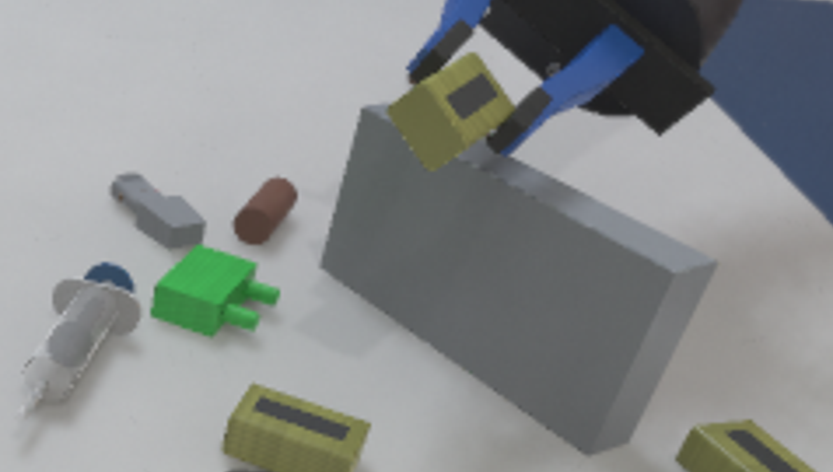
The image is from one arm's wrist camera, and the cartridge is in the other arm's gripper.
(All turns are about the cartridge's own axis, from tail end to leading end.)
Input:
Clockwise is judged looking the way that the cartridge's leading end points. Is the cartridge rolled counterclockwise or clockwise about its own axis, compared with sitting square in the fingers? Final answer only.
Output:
Counterclockwise
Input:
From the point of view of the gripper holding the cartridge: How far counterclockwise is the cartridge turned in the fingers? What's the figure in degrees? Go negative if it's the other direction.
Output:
10
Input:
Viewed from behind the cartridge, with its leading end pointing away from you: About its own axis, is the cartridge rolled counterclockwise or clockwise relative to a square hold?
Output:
Counterclockwise
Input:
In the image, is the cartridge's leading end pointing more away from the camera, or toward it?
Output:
Toward
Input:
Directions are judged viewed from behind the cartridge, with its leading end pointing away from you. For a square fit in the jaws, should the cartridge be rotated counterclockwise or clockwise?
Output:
Clockwise
